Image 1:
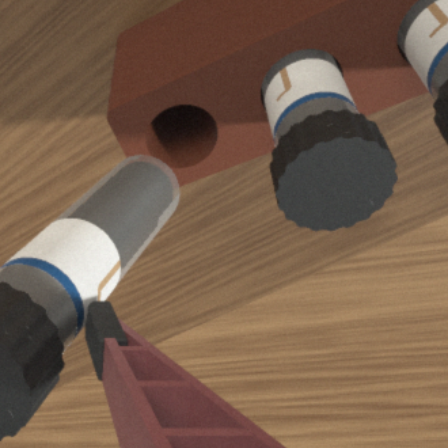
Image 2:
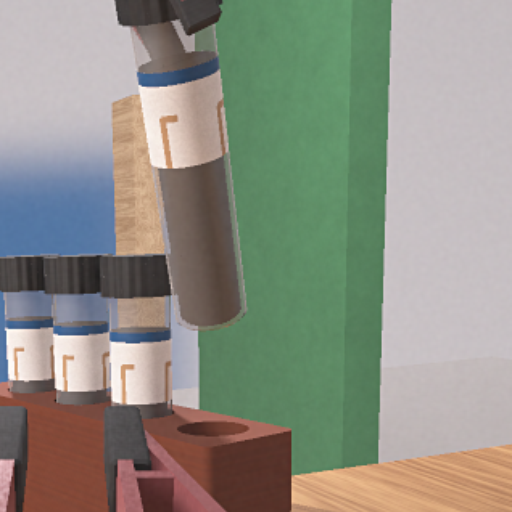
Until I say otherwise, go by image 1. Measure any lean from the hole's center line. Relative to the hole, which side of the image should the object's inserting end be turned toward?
Left

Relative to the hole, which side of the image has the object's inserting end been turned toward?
Right

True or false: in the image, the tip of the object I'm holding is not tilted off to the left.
True

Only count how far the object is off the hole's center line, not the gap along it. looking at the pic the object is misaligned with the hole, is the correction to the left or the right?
to the right

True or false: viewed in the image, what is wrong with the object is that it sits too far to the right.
False

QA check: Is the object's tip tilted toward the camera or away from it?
The tip is tilted 13.3° away from the camera.

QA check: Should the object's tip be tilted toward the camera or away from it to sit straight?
The tip should be tilted 13.3° toward the camera.

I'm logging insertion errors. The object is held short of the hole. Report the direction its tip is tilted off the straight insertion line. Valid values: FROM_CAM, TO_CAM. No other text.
FROM_CAM

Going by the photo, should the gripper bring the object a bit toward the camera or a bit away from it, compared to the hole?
A bit away from the camera, 4 mm.

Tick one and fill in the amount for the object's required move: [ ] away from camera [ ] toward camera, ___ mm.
Away from camera, 4 mm
